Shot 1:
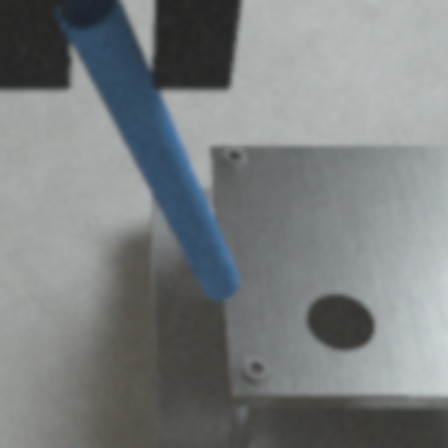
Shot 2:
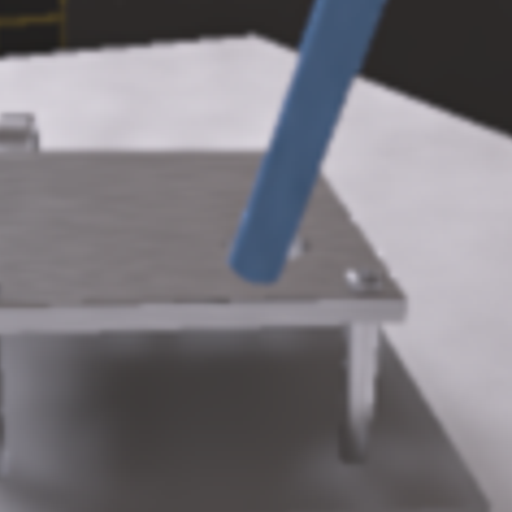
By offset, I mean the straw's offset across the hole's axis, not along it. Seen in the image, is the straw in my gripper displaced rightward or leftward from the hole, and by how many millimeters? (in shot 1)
Leftward, 26 mm

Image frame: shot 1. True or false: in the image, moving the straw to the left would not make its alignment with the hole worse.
False

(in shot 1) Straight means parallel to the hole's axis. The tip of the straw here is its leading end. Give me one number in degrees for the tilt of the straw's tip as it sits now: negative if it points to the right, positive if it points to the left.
-11.7°

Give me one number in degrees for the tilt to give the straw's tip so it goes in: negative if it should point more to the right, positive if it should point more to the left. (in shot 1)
+11.7°

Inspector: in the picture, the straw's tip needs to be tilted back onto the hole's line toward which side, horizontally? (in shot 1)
Left

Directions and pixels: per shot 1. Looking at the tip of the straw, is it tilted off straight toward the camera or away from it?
Away
